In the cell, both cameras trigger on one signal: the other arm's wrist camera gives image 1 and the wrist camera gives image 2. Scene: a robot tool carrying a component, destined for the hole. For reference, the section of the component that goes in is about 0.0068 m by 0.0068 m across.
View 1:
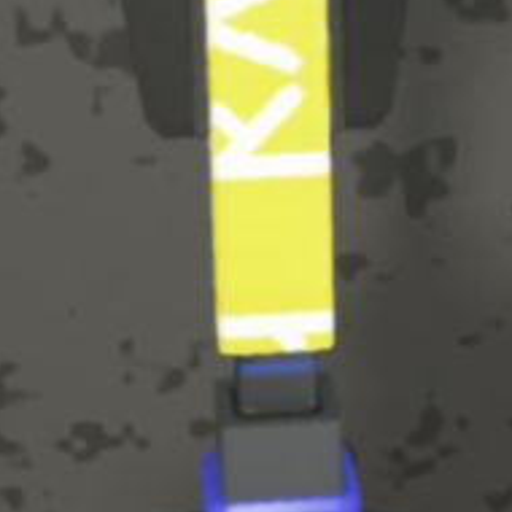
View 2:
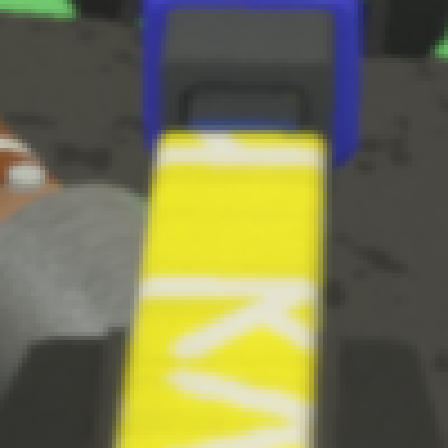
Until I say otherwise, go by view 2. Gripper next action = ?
It's lined up and straight, so push it straight in.
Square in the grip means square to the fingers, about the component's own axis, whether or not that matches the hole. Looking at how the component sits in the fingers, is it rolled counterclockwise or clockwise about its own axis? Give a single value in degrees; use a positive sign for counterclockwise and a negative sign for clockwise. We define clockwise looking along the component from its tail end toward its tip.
0
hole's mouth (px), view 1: (276,399)
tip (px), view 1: (276,397)
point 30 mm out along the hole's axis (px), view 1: (266,68)
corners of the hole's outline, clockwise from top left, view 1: (229,384), (315,378), (324,414), (234,420)
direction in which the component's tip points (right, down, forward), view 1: [0.01, 0.96, 0.28]
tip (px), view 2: (245,139)
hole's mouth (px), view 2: (246,138)
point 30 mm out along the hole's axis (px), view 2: (220,424)
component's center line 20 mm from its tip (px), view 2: (229,321)
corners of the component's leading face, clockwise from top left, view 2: (189,89), (302,90), (301,189), (190,187)
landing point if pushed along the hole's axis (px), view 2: (246,138)
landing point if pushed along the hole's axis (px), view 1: (276,399)
